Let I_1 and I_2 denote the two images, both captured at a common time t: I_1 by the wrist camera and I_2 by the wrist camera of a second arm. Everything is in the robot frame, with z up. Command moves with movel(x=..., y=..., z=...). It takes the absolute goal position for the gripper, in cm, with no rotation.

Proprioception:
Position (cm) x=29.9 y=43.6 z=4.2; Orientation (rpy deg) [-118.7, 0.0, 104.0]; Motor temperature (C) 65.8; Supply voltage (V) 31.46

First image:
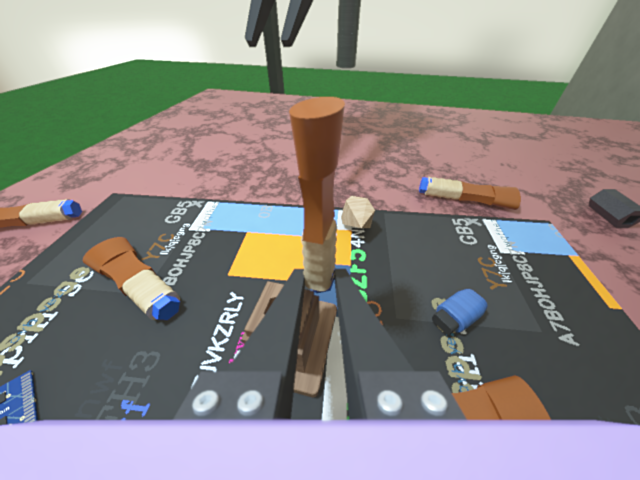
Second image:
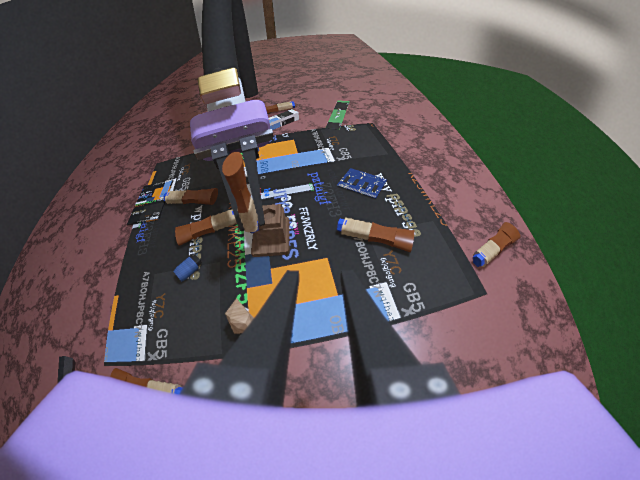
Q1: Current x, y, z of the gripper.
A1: x=29.9 y=43.6 z=4.2

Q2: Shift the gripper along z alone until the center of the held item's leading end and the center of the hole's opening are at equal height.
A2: movel(x=29.9, y=43.6, z=4.1)
